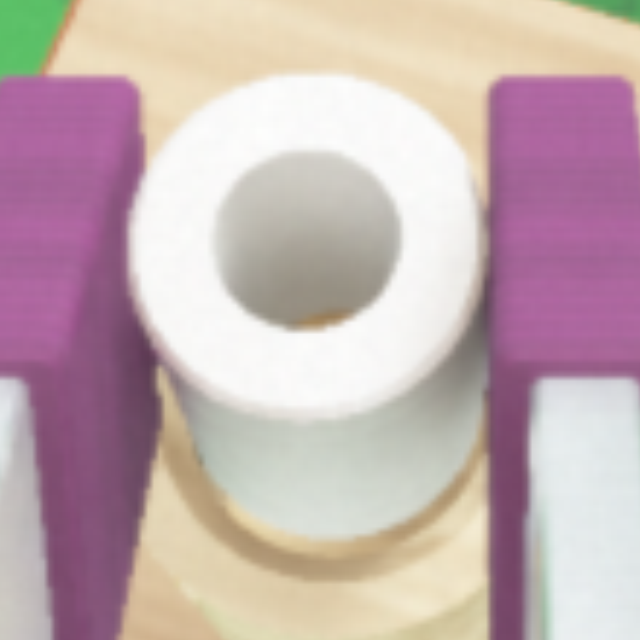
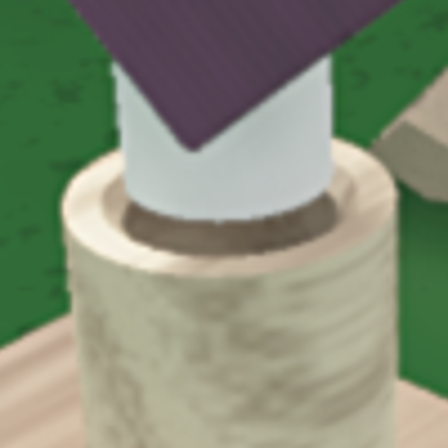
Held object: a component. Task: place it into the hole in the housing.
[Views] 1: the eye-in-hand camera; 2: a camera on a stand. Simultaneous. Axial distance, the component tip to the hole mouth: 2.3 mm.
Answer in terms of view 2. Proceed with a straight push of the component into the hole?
Yes. It's lined up and straight, so guide it straight in.

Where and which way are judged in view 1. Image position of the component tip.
[335, 388]

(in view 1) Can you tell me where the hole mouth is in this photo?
[338, 395]

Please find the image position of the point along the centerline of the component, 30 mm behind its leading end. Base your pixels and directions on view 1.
[308, 248]

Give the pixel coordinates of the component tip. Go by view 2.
[228, 175]

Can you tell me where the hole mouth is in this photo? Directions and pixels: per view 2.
[229, 196]

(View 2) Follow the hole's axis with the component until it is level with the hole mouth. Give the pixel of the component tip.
[229, 196]

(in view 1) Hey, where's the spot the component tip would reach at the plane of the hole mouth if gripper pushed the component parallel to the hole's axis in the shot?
[338, 396]
